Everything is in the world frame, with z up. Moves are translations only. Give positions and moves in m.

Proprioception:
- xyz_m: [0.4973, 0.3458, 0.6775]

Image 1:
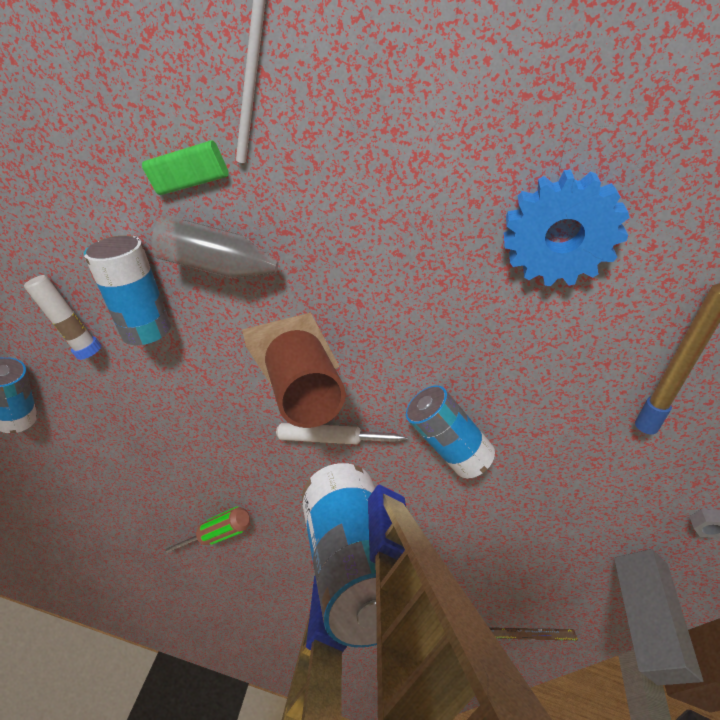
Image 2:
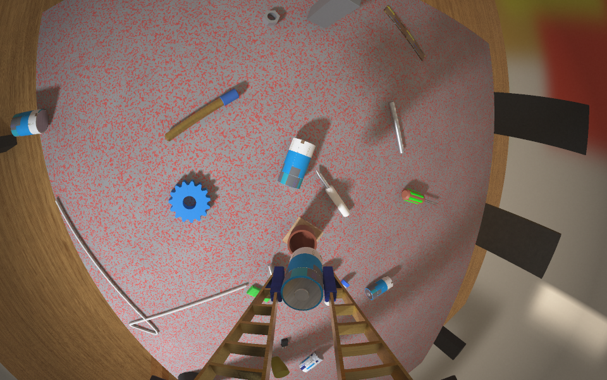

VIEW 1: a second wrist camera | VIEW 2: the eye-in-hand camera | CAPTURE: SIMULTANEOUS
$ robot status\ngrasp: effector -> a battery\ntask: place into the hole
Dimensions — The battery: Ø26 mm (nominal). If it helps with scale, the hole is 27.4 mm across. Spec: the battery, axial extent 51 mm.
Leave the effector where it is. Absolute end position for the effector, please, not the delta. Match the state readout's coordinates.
[0.4973, 0.3458, 0.6775]
